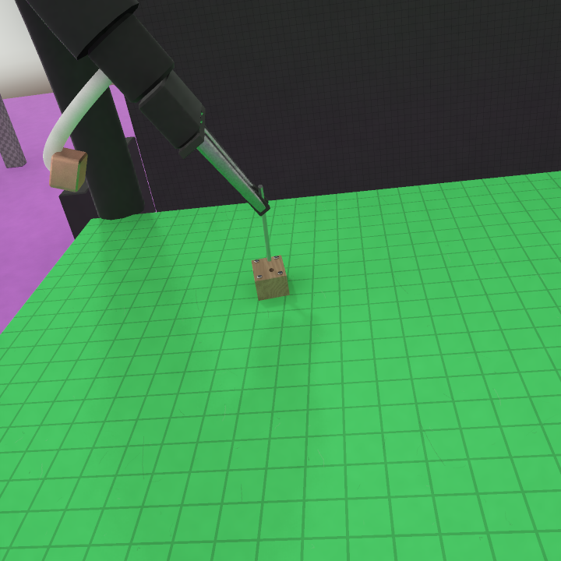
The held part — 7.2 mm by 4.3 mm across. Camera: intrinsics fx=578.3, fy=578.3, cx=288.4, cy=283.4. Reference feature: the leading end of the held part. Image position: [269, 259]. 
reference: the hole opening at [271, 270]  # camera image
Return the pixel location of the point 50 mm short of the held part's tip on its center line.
[263, 215]

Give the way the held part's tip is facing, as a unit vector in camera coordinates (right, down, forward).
[0.08, 0.81, 0.59]

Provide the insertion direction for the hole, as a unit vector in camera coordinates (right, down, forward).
[0.13, 0.84, 0.52]

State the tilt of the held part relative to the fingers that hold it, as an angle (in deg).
34°

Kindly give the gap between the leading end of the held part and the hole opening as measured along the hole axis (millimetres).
11 mm

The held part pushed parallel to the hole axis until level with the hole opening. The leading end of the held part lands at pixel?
[271, 269]

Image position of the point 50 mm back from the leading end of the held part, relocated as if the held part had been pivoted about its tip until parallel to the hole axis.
[261, 213]

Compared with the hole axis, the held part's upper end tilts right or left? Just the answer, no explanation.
right

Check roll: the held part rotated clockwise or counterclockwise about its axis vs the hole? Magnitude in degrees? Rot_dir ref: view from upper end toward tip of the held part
Hard to tell from this view: probably between 57° clockwise and 7° counterclockwise. A closer look or another angle would help.

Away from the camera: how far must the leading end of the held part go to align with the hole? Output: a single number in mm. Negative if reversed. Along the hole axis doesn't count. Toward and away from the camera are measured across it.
-2

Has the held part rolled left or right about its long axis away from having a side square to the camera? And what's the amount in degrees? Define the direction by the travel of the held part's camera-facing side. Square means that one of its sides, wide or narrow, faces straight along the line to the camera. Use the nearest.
Can't tell exactly from this view: probably between 23° left and 40° right. A closer look or another angle would help.

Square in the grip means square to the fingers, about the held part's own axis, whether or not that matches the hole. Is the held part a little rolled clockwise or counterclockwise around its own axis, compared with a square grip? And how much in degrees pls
Unclear from this view: somewhere between 34° clockwise and 29° counterclockwise. A closer look or another angle would help.

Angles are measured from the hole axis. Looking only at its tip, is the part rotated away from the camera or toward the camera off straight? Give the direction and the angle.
Away from the camera, 4°

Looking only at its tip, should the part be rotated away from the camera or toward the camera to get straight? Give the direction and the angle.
Toward the camera, 4°

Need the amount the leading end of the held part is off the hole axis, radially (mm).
2 mm

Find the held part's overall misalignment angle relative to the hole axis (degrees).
5°
